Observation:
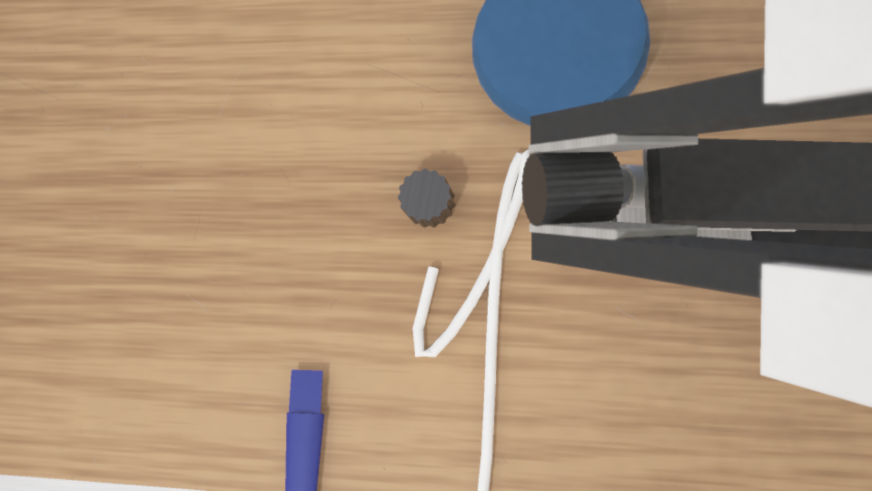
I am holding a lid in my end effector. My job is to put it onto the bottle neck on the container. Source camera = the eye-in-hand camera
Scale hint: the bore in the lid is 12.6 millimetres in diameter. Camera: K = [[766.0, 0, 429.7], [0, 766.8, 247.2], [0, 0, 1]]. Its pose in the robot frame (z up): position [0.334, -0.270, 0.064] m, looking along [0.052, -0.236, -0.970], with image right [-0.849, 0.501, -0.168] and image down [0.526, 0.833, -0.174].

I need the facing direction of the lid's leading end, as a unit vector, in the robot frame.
[-0.85, 0.38, -0.36]
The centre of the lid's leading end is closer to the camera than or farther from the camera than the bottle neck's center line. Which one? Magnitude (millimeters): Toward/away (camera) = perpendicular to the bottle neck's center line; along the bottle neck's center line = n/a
5 mm closer
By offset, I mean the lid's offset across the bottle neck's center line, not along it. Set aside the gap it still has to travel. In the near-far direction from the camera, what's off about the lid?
It's too near the camera.
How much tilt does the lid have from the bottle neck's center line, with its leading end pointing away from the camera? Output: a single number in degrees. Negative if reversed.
-7
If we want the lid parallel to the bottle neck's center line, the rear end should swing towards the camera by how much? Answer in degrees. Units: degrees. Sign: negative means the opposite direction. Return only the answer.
7
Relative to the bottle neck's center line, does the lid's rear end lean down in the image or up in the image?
down
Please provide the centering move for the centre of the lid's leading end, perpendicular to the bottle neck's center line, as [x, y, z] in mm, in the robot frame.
[1.5, -2.2, -4.1]
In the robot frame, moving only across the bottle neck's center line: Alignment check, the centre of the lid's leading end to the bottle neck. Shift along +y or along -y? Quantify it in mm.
2 mm -y
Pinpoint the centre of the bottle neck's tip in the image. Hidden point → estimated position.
(621, 186)
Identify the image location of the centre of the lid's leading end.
(607, 185)
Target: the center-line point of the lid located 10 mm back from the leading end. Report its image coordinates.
(571, 188)
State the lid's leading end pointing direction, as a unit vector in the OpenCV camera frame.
[0.97, -0.07, 0.22]
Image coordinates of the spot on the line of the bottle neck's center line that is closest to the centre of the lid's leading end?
(597, 185)
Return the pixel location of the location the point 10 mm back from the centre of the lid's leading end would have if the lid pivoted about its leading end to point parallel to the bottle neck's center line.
(573, 185)
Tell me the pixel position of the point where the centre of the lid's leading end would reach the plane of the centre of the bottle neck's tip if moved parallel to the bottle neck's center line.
(632, 186)
